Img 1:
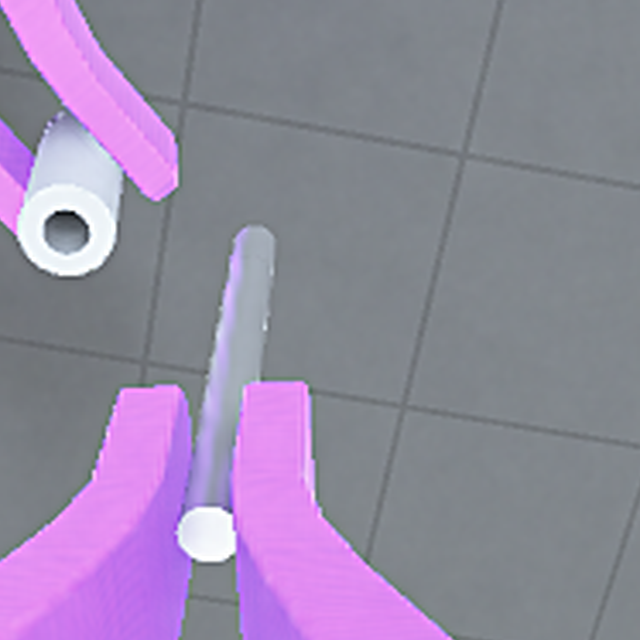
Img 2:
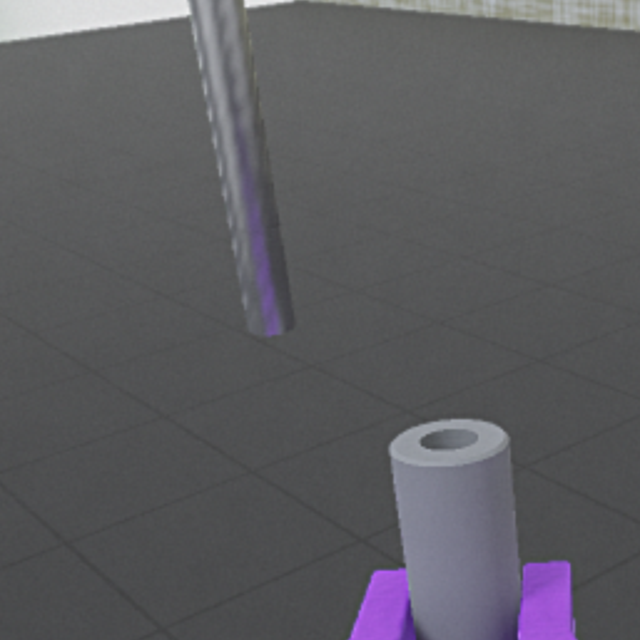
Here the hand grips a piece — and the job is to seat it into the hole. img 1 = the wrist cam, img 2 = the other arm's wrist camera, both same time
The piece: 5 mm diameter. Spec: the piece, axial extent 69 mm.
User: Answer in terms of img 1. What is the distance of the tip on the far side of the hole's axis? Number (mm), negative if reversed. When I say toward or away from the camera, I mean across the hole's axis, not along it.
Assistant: -4
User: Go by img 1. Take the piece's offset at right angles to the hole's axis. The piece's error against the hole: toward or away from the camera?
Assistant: Toward
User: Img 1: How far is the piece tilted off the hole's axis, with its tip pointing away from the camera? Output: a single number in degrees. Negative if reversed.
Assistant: 2
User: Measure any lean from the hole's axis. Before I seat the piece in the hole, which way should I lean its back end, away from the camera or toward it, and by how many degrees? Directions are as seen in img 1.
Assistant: Away from the camera, by 2 degrees.
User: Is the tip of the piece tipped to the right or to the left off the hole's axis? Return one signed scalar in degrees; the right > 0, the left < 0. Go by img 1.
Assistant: 5
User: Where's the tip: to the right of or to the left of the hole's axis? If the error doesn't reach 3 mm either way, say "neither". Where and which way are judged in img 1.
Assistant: right
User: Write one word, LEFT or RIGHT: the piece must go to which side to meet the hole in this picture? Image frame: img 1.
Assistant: LEFT
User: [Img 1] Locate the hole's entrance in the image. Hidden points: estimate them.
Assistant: (66, 232)
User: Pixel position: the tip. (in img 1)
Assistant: (255, 245)
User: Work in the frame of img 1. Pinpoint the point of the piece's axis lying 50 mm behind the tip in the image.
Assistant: (225, 428)
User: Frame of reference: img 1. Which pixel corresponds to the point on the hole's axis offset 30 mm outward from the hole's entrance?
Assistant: (45, 334)
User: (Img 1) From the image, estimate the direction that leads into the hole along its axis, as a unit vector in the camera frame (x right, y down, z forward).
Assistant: [-0.06, -0.51, 0.86]
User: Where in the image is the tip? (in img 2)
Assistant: (272, 326)
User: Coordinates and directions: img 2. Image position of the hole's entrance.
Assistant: (448, 439)
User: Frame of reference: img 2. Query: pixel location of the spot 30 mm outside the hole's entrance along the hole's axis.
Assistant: (412, 108)
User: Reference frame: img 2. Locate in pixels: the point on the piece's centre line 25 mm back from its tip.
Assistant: (227, 66)
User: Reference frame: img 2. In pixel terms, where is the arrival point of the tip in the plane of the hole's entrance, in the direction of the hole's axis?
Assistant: (286, 405)
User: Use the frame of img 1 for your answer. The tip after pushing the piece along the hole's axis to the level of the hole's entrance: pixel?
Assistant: (252, 219)
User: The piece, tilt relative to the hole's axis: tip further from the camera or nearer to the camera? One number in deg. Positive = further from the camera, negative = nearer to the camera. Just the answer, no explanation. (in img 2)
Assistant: 5
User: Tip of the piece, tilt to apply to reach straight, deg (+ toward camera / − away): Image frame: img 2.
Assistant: 5°
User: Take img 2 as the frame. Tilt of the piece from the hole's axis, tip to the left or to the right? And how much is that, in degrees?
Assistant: left, 1 degree
